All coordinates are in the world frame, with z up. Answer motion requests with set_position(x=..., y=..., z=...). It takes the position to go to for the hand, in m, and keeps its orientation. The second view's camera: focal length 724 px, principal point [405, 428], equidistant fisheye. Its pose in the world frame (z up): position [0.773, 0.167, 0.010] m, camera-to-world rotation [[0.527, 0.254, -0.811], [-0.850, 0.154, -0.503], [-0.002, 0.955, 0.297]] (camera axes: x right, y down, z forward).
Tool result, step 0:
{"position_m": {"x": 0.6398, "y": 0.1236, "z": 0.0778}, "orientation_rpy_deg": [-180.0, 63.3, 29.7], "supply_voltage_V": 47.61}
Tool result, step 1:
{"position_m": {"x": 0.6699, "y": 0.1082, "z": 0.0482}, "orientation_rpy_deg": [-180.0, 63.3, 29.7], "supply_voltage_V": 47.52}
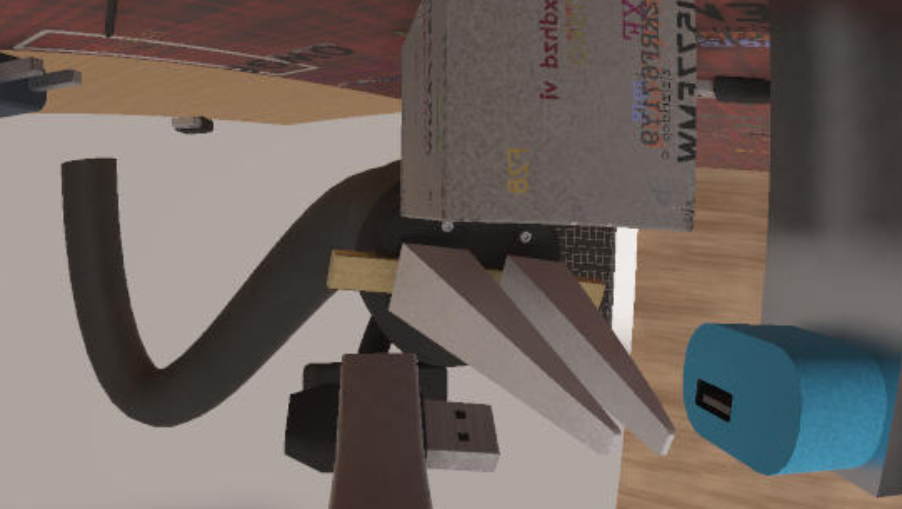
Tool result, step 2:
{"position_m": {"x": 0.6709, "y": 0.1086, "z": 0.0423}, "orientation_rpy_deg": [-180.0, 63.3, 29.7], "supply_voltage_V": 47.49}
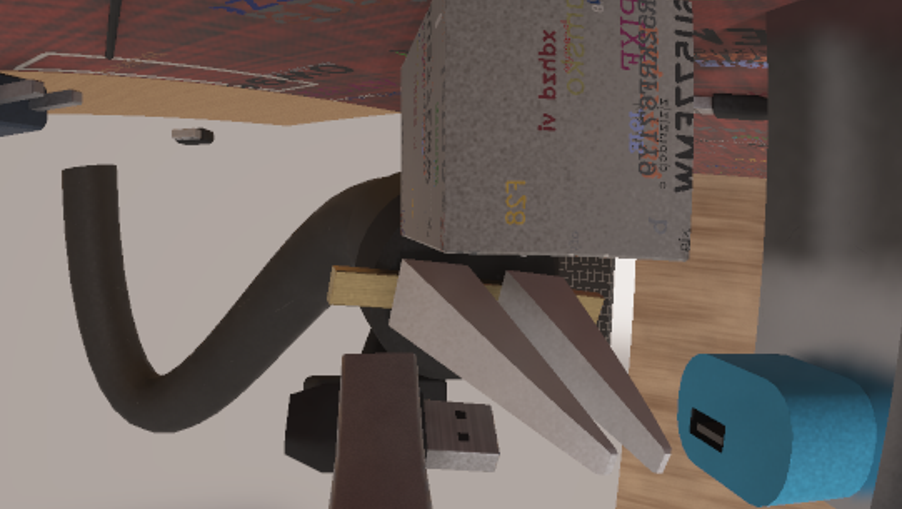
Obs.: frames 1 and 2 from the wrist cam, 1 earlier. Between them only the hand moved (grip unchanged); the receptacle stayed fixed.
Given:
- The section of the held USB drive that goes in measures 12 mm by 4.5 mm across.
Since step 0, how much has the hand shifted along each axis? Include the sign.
{"x": 0.0311, "y": -0.0150, "z": -0.0355}

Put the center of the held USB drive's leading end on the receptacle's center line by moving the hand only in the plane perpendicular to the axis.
set_position(x=0.6710, y=0.1087, z=0.0424)
